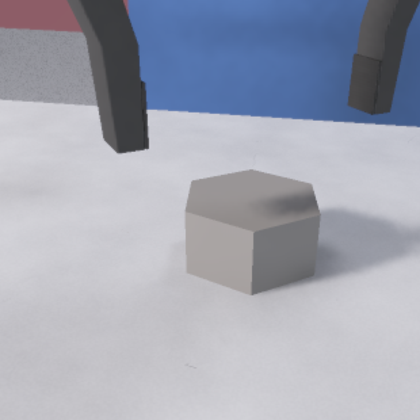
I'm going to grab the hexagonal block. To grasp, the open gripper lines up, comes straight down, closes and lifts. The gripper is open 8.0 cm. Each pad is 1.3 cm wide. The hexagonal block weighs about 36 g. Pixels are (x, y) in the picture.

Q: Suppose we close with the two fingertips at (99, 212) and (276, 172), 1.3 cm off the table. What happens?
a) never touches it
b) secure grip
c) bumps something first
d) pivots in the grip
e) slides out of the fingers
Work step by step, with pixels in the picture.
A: Way in: clear.
Between the pads: nothing. They close 0.6 cm to the side of it.
Answer: a
